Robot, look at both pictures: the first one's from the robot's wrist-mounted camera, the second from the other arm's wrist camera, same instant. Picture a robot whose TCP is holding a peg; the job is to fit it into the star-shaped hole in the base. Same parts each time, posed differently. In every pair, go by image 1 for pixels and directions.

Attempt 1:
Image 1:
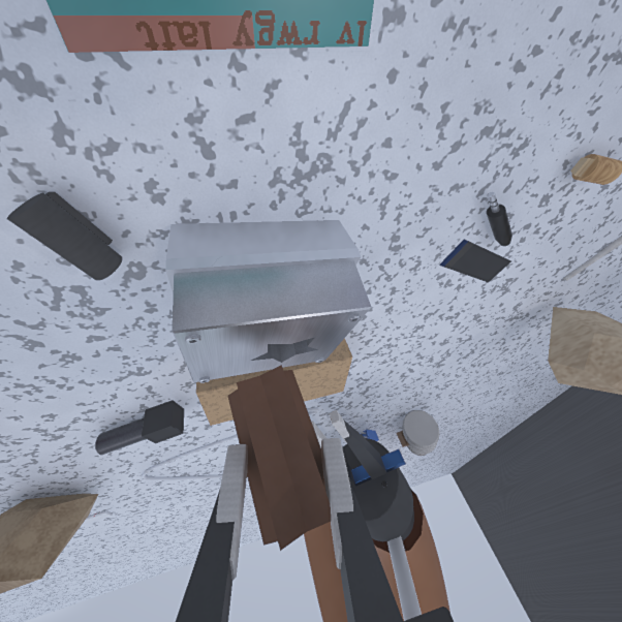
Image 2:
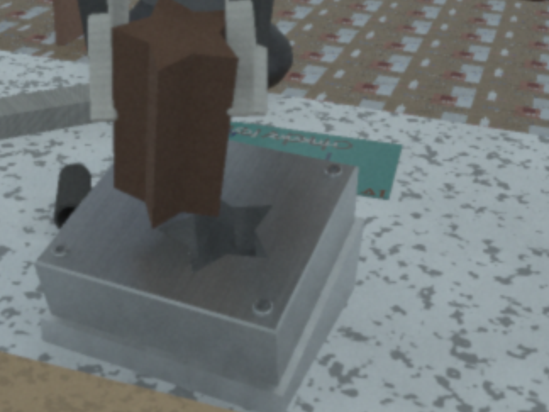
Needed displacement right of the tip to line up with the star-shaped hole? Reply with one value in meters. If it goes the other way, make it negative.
0.0128
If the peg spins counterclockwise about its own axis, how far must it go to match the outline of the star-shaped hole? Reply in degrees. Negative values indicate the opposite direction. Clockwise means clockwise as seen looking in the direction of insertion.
-7
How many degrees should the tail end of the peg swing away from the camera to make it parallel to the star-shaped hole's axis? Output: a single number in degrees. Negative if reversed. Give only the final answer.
-1
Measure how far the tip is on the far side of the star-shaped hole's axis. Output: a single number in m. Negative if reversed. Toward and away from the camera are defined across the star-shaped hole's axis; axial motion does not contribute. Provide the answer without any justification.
-0.0024
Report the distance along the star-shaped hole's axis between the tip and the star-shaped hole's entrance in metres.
0.0100 m

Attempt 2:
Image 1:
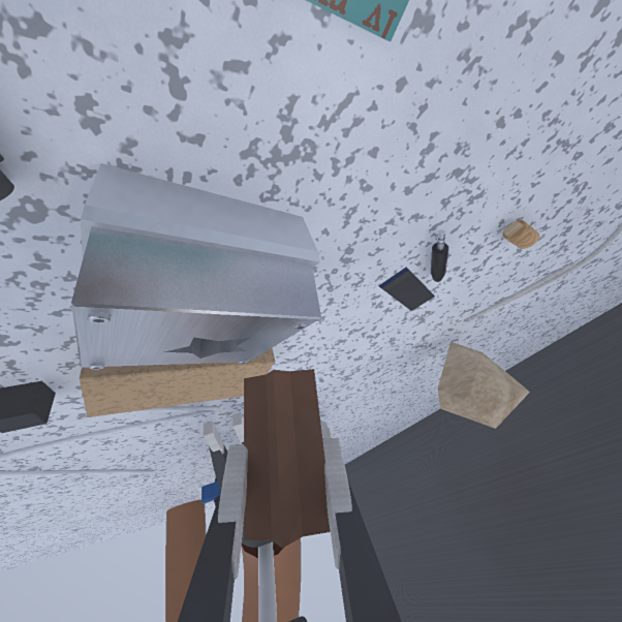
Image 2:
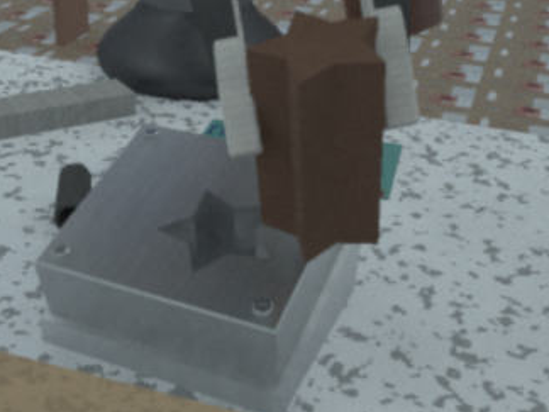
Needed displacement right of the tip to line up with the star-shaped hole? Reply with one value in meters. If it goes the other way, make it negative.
-0.0266
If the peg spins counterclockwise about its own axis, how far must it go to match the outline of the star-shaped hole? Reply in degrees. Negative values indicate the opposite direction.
-3
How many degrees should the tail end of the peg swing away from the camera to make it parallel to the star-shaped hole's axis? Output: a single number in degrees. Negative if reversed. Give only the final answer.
1
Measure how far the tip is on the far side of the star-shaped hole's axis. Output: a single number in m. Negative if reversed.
0.0105
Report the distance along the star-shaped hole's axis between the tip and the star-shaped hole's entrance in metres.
0.0115 m

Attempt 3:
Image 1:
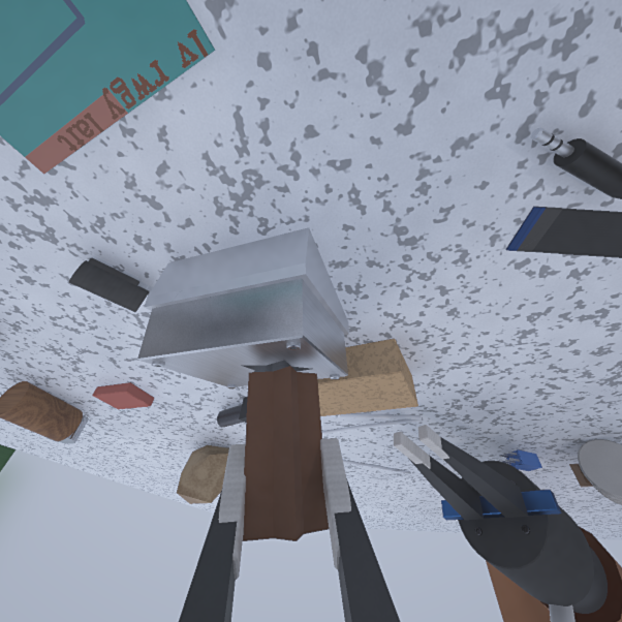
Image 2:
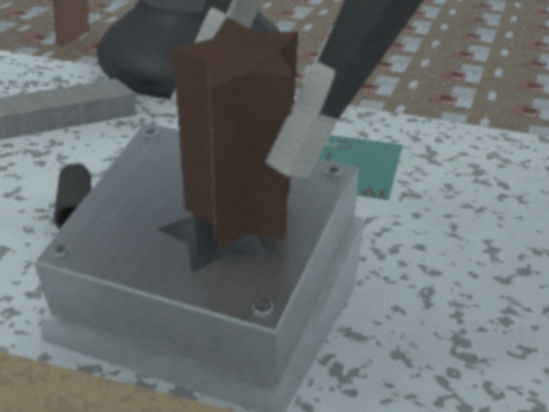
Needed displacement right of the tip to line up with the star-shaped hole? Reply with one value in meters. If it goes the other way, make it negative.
-0.0024
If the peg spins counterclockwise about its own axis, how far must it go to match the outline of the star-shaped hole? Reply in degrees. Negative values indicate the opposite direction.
1
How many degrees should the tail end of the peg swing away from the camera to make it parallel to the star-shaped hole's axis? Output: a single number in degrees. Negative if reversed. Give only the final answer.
2
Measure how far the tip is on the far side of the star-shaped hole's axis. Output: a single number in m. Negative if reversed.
-0.0060
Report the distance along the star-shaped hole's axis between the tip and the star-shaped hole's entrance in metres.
0.0037 m

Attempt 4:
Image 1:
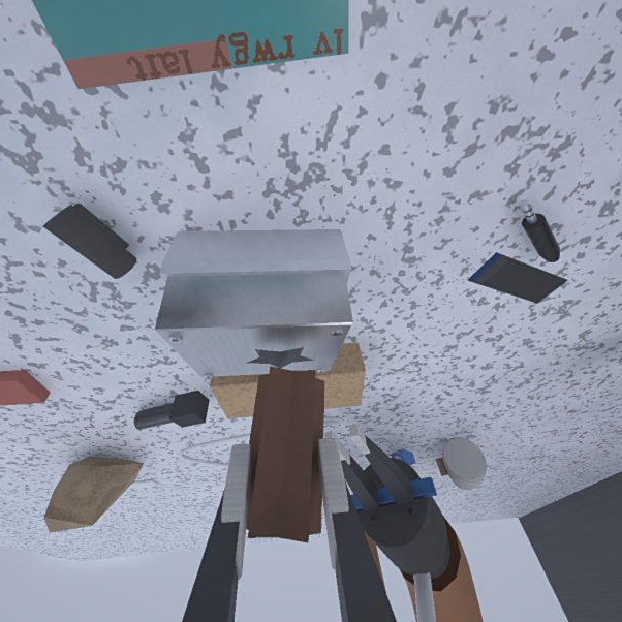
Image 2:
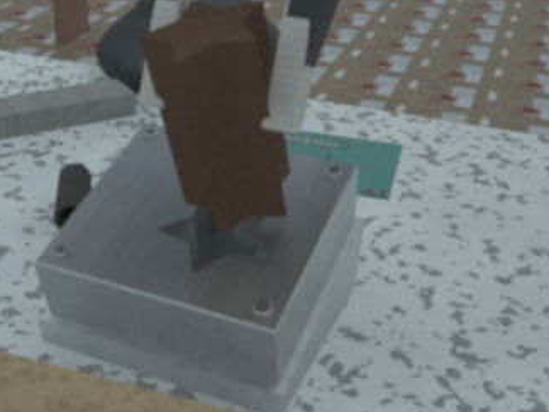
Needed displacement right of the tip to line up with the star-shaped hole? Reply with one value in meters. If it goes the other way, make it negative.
-0.0051
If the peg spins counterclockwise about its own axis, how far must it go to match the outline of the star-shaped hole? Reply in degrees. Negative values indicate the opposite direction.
0
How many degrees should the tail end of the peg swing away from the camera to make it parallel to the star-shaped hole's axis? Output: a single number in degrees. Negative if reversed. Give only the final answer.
0
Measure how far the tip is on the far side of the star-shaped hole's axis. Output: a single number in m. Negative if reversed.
-0.0046
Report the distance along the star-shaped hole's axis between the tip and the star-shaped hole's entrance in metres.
0.0089 m

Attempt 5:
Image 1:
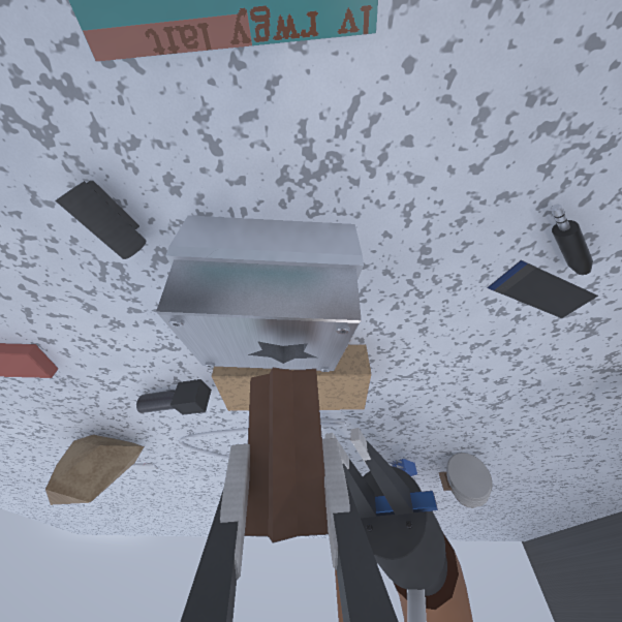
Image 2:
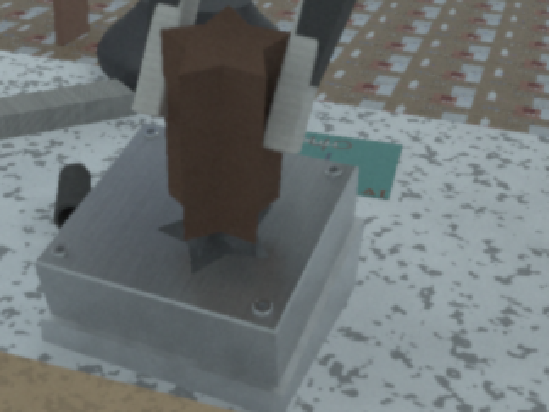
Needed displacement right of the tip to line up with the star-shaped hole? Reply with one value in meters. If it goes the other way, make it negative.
-0.0021
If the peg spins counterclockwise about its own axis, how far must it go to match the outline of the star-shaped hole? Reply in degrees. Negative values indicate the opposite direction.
16
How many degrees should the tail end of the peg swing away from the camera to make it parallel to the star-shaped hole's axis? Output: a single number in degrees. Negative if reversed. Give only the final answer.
0
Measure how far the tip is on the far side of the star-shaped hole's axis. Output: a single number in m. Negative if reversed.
0.0009
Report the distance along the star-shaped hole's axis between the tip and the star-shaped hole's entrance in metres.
0.0091 m
